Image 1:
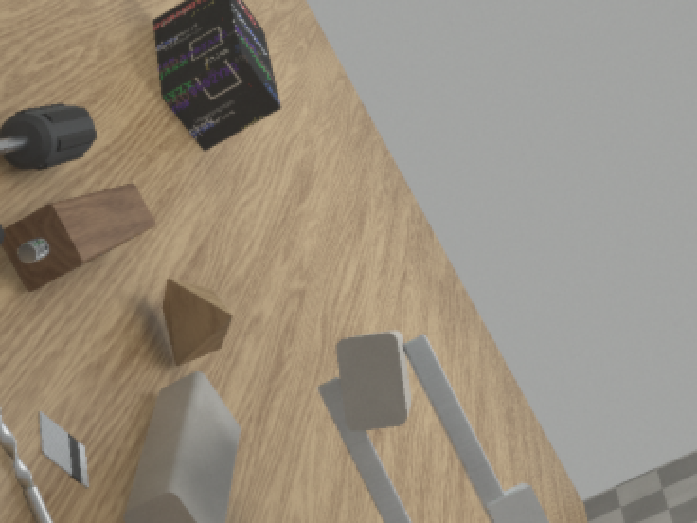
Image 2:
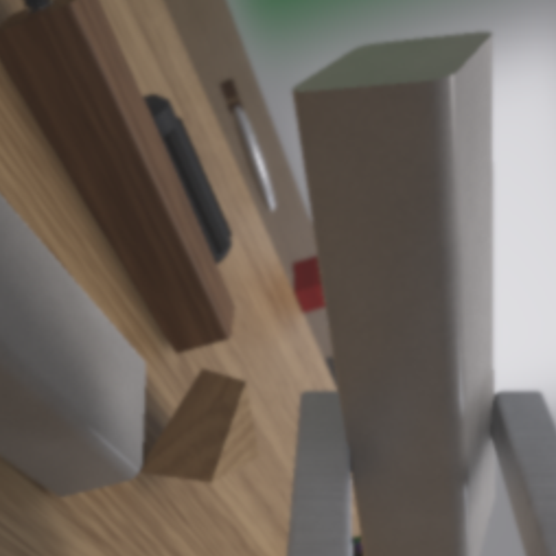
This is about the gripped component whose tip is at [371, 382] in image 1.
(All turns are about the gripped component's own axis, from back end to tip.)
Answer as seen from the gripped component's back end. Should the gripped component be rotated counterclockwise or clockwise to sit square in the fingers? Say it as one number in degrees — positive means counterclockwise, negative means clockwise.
-19
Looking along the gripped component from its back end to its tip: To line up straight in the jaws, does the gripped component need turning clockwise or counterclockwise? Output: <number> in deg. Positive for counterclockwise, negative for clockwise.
-19
